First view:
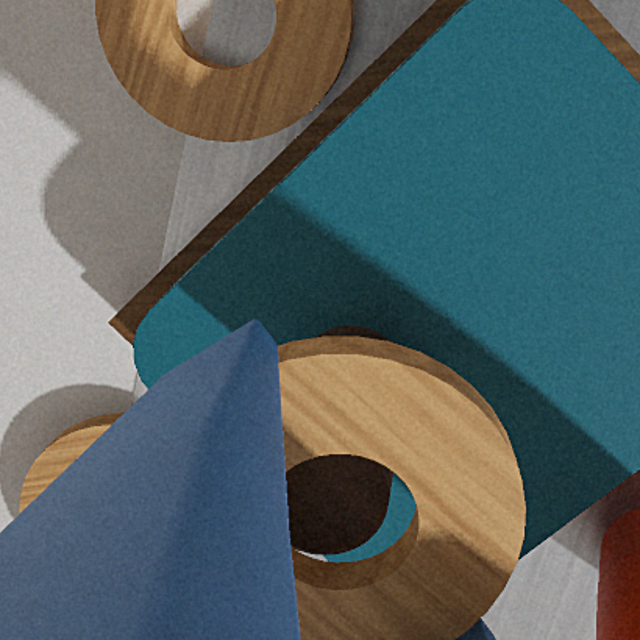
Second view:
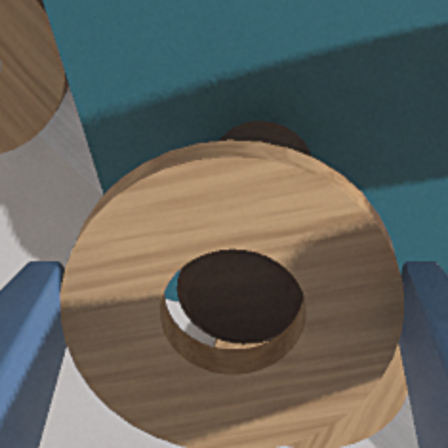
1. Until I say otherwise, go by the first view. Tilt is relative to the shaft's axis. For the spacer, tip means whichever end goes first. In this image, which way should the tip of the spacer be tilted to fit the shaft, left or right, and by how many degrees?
Right, 7 degrees

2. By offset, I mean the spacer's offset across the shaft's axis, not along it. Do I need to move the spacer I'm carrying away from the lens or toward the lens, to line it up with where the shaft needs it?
I need to move it away from the lens.

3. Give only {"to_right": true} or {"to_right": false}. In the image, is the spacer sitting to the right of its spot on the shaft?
{"to_right": true}

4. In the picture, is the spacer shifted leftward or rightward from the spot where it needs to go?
It's shifted rightward.
